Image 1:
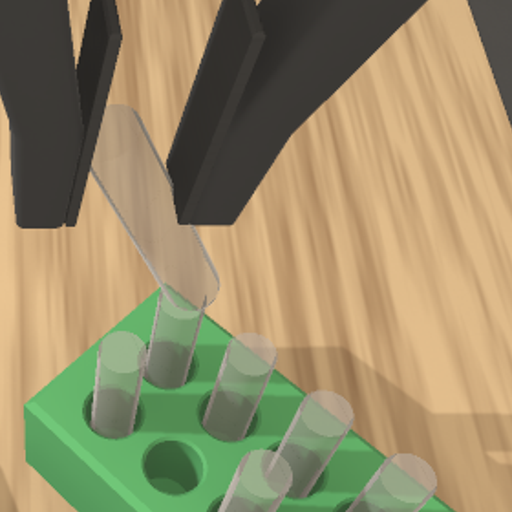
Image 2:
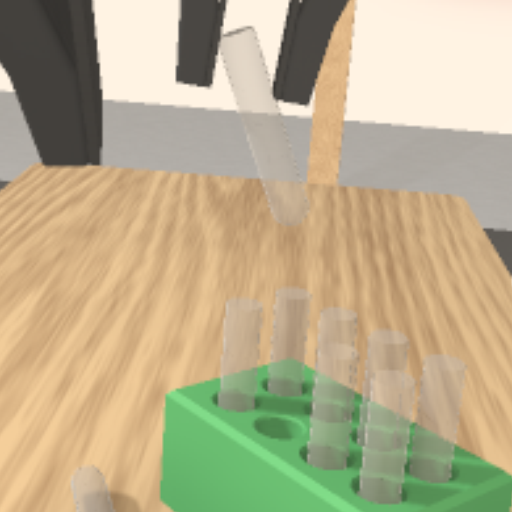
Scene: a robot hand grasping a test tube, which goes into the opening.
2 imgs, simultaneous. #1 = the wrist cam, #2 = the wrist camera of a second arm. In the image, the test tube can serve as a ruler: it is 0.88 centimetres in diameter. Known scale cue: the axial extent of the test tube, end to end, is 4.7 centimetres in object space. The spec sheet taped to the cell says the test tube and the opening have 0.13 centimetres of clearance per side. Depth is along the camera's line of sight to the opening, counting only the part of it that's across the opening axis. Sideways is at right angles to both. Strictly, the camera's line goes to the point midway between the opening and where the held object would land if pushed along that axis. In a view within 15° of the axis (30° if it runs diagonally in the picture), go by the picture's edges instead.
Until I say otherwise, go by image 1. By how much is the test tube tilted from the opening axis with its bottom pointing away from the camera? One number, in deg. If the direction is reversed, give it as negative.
+10

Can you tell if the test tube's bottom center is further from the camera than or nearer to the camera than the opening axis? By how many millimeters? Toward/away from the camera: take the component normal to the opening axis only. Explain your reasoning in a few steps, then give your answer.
Image 1: bottom at (197, 295), opening at (174, 465)
Image 2: bottom at (295, 224), opening at (279, 426)
Let g be the gap along the axis, d the offset away from image 1's camera, and s the offset to the right in image 1
s ≈ -3.9 mm
In image 1 it looks 27.3 mm out along the axis: 0.4 g + 0.92 d + 0.02 s = 27.3
In image 2 it looks 46.7 mm out along the axis: 0.89 g + 0.43 d - 0.14 s = 46.7
Solving: g = 47.4 mm, d = 9.1 mm
Answer: 9.1 mm further

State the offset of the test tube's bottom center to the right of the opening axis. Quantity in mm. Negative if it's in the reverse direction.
-3.9

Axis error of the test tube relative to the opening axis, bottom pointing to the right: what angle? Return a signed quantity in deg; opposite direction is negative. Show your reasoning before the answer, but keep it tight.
Bottom at (197, 295)
30 mm back along its center line: (145, 200)
If it were straight, that would be at (227, 181)
The difference has a component of 74.3 px to the left
At about 7.42 px/mm, that's 74.3 / 7.42 = 10.0 mm
Its back end leans asin(10.0 / 30) = 19° that way, so its bottom points to the right
Answer: +19
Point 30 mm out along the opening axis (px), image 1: (194, 399)
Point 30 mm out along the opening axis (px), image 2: (290, 308)
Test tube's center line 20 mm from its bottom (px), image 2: (269, 144)
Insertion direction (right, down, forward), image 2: [-0.06, 0.96, 0.29]
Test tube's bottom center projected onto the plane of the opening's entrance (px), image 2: (278, 407)
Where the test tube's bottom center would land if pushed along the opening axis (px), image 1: (166, 418)

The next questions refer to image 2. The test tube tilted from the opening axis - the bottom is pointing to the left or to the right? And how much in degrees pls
21° right
